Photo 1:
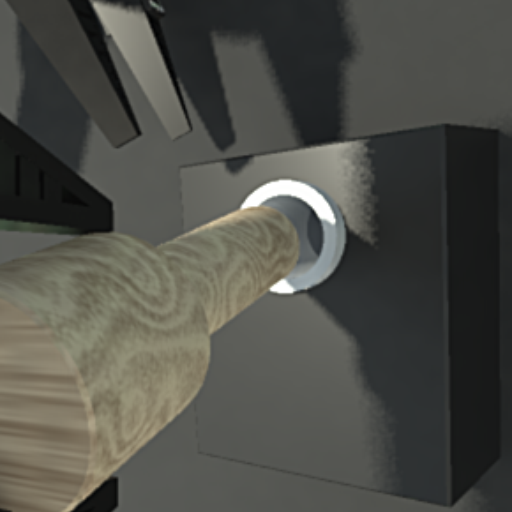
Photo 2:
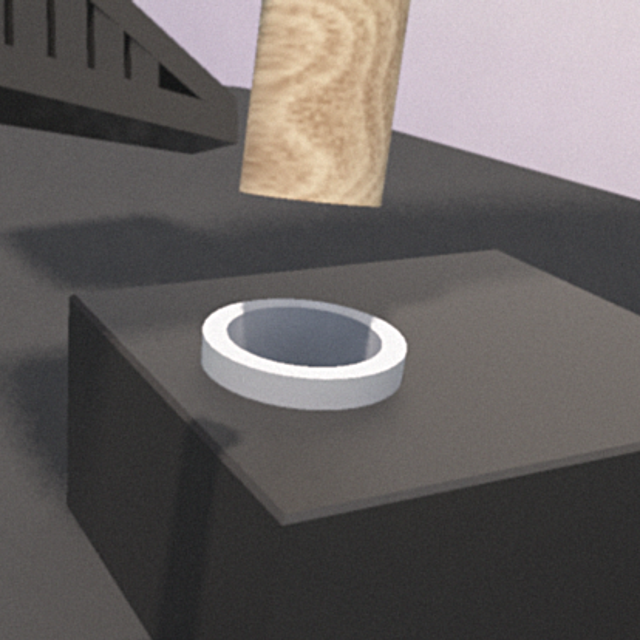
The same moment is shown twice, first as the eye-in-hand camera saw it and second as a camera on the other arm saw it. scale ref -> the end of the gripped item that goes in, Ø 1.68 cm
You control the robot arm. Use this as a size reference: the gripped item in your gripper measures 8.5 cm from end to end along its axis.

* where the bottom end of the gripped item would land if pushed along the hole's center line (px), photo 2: (295, 324)
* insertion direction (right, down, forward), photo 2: [-0.05, 0.90, 0.44]
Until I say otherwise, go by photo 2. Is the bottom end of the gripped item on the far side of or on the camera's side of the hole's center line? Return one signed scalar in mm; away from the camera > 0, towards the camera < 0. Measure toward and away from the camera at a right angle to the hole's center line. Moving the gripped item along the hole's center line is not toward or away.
3.3
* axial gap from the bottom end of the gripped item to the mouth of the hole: 16.3 mm
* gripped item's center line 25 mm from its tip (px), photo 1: (208, 275)
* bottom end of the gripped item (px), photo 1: (258, 246)
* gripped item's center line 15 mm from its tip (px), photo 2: (326, 67)
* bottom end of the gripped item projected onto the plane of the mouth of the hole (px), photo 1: (297, 240)
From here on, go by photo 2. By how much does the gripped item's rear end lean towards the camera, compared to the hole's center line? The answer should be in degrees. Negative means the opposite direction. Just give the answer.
-13
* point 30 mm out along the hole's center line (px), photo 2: (333, 85)
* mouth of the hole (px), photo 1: (282, 237)
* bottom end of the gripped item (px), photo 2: (309, 197)
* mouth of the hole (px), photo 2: (303, 335)
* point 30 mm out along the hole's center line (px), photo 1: (204, 249)
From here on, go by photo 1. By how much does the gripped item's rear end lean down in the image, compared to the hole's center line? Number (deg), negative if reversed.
9
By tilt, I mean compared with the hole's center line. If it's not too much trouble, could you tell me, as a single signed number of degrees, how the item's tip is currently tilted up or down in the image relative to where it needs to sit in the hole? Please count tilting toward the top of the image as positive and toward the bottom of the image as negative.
+9°
